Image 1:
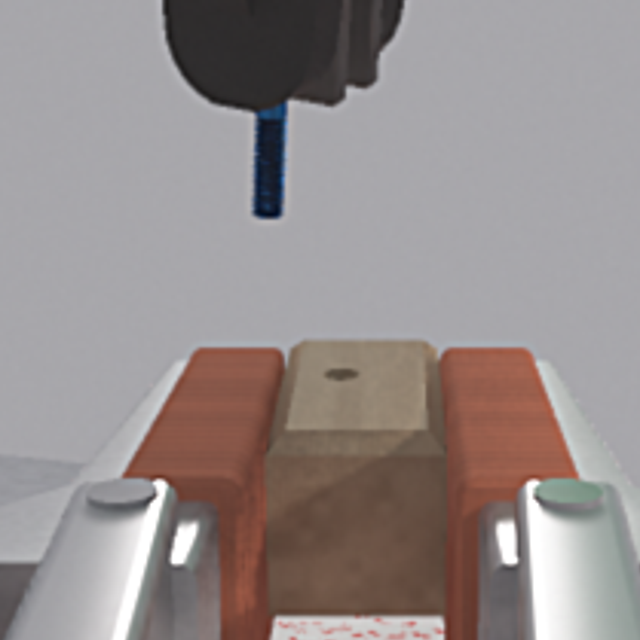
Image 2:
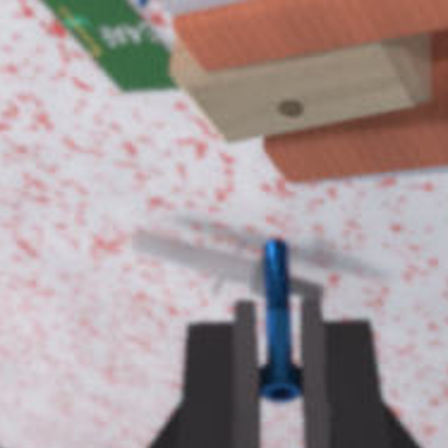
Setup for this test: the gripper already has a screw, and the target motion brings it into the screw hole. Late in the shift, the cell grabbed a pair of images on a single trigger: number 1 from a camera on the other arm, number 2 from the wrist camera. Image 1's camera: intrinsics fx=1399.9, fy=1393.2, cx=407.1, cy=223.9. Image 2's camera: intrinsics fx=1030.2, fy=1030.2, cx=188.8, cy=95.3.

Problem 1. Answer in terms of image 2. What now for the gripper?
Swing the screw's back end 6° left and 7° away from the camera, pivoting on its tip. Move the screw 8 mm towards the camera. Then push it straight in.
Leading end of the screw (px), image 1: (267, 214)
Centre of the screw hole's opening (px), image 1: (341, 374)
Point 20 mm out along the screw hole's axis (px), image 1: (339, 157)
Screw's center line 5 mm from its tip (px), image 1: (269, 162)
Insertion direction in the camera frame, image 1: [0.00, 0.97, 0.23]
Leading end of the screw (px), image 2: (275, 245)
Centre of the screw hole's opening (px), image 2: (291, 108)
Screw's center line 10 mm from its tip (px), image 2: (278, 320)
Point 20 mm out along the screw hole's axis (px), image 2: (278, 257)
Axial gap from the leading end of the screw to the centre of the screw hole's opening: 14 mm
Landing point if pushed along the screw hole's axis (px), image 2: (284, 147)
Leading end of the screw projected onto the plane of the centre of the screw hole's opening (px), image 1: (270, 360)
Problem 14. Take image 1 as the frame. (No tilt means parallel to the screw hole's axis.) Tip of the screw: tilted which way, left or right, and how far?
3° to the left
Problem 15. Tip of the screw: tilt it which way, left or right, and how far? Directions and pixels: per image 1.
3° to the right
